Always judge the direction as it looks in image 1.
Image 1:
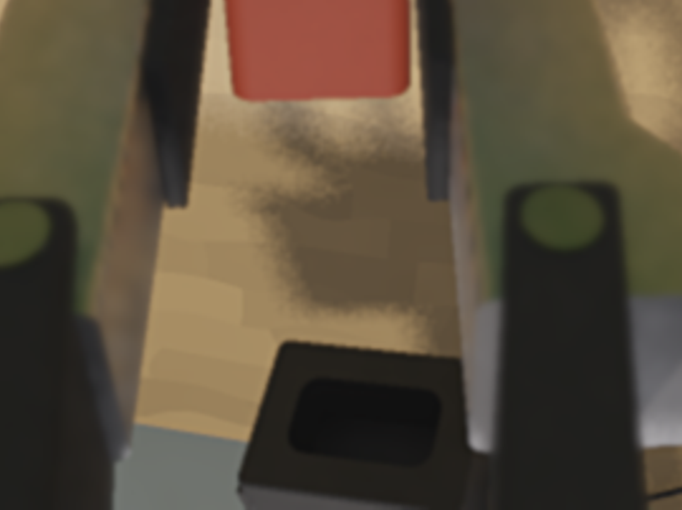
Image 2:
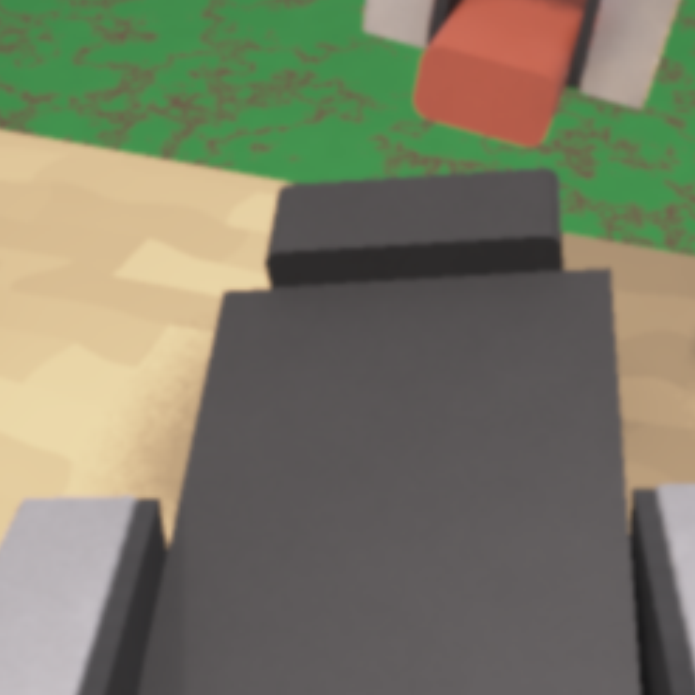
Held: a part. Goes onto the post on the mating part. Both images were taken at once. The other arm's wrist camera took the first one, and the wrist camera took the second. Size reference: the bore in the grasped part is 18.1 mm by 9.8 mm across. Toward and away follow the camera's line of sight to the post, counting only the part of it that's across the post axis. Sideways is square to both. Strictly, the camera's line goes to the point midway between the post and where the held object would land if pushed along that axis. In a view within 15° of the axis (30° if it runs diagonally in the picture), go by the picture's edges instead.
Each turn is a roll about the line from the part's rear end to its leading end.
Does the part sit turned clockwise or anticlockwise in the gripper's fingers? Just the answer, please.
clockwise
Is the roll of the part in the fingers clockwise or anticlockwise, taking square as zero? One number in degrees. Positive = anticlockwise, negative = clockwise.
-4
